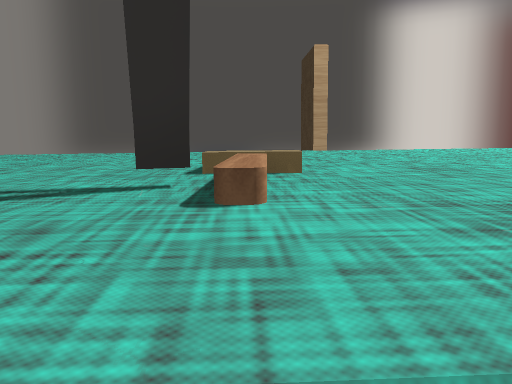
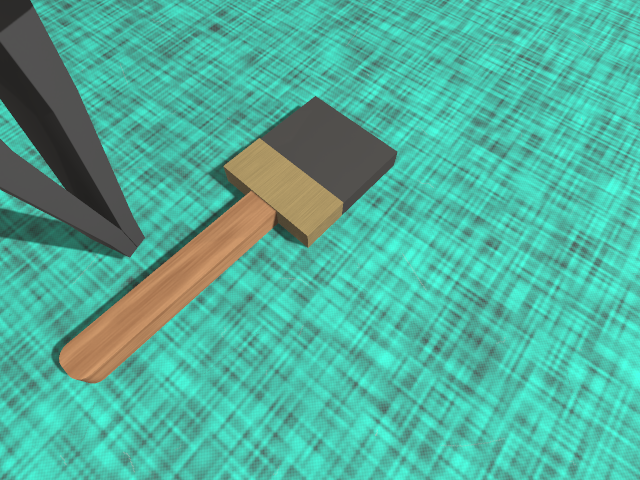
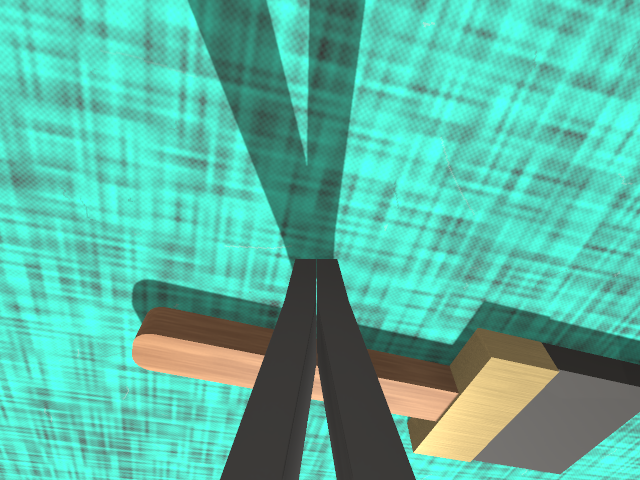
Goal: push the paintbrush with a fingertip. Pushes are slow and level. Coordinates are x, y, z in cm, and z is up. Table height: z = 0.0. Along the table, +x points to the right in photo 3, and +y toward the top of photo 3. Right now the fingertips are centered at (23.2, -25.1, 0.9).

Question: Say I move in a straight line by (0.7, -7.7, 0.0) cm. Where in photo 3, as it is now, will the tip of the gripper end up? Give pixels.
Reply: (334, 435)

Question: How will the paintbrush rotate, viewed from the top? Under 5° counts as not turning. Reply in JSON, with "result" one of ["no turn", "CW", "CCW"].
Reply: {"result": "CCW"}

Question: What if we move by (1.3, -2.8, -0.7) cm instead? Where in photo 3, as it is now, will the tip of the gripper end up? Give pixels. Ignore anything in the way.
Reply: (354, 336)
